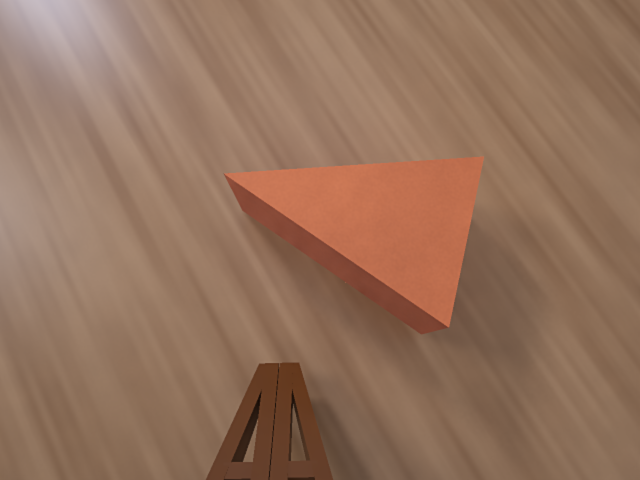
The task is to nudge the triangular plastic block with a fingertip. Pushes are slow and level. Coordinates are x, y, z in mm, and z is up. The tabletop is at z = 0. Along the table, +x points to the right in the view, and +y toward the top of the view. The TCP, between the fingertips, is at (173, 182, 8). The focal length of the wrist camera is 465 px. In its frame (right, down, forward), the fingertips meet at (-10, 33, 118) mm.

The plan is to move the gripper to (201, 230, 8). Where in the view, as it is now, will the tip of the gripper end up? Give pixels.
(384, 190)

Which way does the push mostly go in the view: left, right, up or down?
up

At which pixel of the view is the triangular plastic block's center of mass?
(376, 232)

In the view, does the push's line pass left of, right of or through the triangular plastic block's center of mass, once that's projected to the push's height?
Left of it

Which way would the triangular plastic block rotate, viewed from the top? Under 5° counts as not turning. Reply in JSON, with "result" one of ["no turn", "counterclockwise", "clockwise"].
{"result": "clockwise"}

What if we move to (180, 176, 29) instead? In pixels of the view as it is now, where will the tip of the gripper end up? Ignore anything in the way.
(302, 401)
